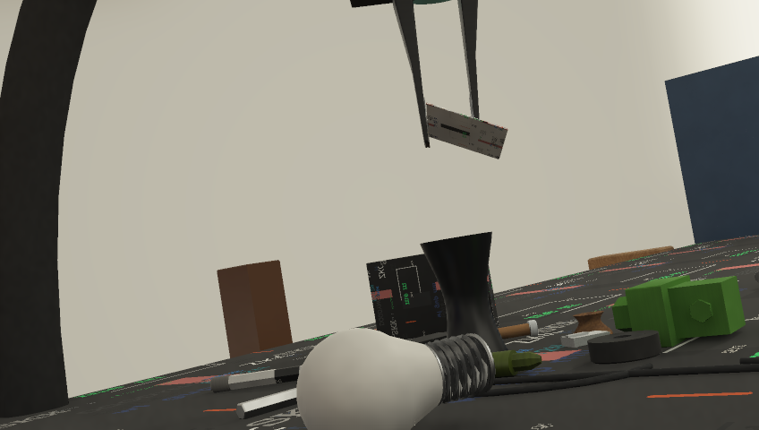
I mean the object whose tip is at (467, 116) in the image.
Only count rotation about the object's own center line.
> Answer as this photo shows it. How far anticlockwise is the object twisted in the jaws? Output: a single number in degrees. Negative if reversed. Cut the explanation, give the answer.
-25

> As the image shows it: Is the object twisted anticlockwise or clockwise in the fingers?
clockwise

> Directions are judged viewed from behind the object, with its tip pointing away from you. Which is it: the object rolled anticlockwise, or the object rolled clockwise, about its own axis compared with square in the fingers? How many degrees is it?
25° anticlockwise
